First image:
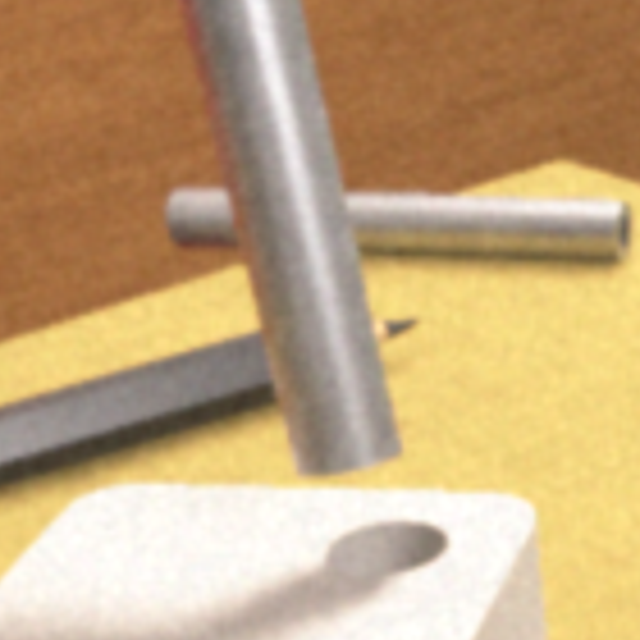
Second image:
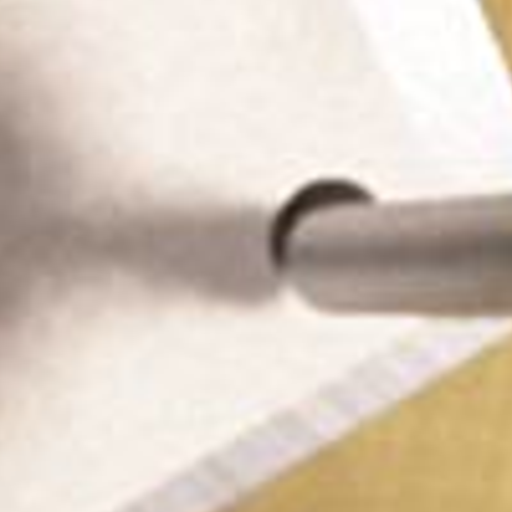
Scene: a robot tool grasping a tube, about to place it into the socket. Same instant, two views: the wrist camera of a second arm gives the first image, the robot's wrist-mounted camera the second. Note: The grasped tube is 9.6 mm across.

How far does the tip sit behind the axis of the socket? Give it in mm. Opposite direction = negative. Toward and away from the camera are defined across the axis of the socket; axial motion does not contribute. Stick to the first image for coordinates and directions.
-1.7
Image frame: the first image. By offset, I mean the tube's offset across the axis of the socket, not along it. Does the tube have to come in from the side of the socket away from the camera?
No
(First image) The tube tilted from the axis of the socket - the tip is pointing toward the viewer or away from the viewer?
Toward
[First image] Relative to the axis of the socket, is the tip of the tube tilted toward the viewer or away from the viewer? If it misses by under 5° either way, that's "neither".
Toward
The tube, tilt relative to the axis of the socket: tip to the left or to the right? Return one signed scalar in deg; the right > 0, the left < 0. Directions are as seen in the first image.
+5
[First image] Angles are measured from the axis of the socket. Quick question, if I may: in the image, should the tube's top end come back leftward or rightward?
It should come back 5° rightward.
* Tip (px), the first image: (350, 463)
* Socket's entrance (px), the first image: (387, 547)
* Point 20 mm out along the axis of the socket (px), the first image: (358, 333)
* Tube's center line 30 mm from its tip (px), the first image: (263, 102)
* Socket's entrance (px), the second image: (329, 237)
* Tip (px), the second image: (335, 261)
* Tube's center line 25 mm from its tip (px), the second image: (477, 256)
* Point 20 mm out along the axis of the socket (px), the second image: (413, 292)
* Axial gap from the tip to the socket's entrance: 9.2 mm
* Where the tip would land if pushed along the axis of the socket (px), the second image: (300, 237)
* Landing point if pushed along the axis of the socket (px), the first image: (364, 558)
